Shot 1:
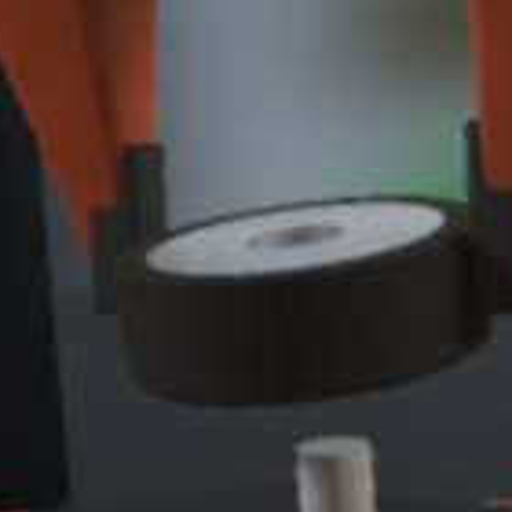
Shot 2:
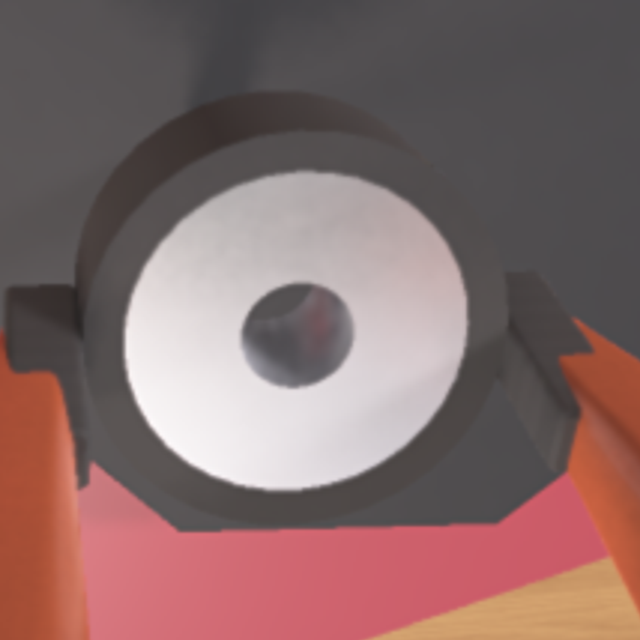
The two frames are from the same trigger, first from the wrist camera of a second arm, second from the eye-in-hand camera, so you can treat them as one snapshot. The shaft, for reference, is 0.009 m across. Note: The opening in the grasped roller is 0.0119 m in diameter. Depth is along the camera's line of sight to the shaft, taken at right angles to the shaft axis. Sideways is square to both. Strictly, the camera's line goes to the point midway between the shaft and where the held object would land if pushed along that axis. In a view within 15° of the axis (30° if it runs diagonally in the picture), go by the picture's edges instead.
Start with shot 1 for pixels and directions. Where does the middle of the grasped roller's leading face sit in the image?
(309, 351)

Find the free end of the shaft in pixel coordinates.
(333, 446)

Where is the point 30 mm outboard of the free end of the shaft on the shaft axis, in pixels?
(317, 205)

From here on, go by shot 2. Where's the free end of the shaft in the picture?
(241, 245)

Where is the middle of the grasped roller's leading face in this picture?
(265, 272)

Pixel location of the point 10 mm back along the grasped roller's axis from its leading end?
(287, 315)

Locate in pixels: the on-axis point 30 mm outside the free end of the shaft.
(295, 399)

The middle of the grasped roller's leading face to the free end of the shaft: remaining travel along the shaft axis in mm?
12.8 mm

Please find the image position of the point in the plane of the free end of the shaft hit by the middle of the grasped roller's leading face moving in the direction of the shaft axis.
(245, 217)

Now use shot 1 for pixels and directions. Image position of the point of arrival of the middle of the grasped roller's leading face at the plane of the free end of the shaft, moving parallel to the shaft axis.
(316, 454)

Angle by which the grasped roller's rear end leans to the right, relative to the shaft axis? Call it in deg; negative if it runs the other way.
-4

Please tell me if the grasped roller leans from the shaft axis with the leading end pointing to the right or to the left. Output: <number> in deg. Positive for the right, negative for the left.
4

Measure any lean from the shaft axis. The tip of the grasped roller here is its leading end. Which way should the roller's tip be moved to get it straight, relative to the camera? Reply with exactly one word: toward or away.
toward

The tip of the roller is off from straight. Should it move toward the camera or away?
toward

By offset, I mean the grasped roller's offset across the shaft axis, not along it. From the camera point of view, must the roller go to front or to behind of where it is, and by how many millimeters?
To behind, 3.4 mm

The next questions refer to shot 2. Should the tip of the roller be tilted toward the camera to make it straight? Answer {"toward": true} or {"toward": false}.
{"toward": true}

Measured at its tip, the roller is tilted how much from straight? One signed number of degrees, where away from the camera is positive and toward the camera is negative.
+5°
